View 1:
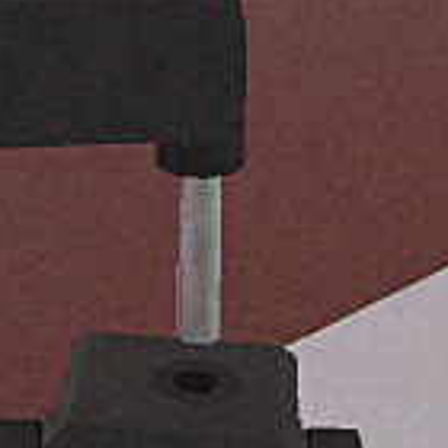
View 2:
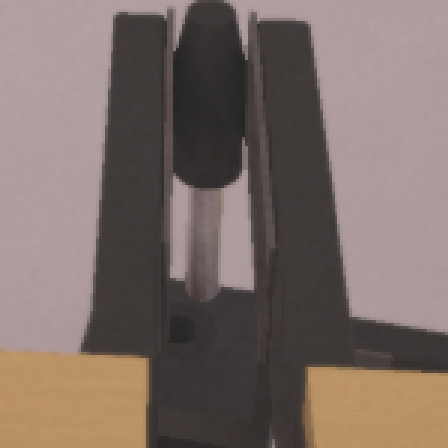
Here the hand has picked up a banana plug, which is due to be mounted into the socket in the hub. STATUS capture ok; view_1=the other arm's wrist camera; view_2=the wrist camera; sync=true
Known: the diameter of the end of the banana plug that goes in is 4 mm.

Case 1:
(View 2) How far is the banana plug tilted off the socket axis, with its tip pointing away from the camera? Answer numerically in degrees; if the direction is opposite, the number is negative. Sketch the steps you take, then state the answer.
If it were straight, the banana plug would be seen about 49° from end-on
It's seen about 47° from end-on
Its rear end leans 49 - 47 = 2° toward the camera, so its tip points away from the camera
So: 2
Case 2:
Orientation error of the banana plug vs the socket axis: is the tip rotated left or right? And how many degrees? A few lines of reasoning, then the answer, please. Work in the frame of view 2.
Tip at (202, 292)
30 mm back along its center line: (209, 75)
If it were straight, that would be at (212, 69)
The difference has a component of 2.9 px left
At about 8.84 px/mm, that's 2.9 / 8.84 = 0.3 mm
Its rear end leans asin(0.3 / 30) = 1° that way, so its tip points right
So: Right, 1°
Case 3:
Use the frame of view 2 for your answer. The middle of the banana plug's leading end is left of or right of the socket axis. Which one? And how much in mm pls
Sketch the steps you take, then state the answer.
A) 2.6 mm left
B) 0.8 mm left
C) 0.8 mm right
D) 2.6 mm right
Tip at (202, 292), socket at (178, 329)
Gap along the axis ≈ 5.7 mm
Pushed straight in, it lands at (200, 332)
Its miss has a component of 21.5 px right
Scale that way ≈ 8.34 px/mm
Offset = 21.5 / 8.34 = 2.6 mm
So: D
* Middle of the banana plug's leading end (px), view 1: (198, 340)
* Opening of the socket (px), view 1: (196, 382)
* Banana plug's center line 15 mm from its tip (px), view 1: (199, 193)
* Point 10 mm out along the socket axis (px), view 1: (200, 288)
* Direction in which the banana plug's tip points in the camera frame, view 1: [0.01, 0.98, 0.20]
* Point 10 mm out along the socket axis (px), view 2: (181, 259)
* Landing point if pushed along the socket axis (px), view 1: (196, 394)
